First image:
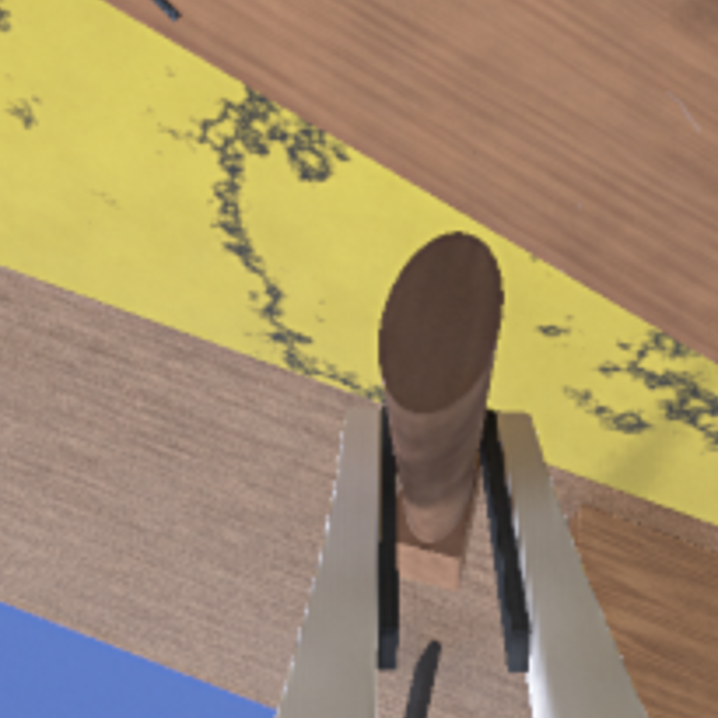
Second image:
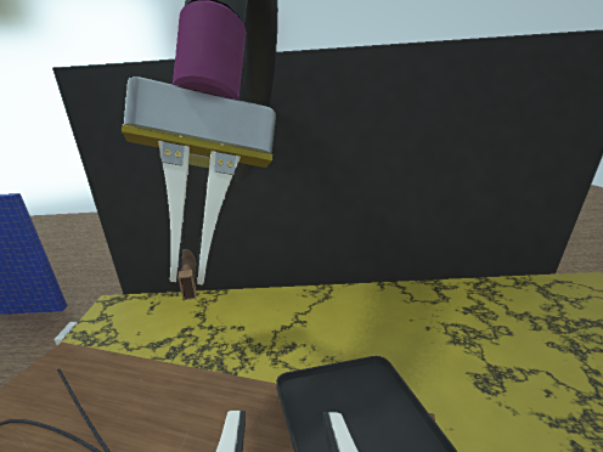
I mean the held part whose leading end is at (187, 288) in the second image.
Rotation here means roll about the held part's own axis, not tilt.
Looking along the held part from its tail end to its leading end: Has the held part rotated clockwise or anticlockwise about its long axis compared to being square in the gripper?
clockwise
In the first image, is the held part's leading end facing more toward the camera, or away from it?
away
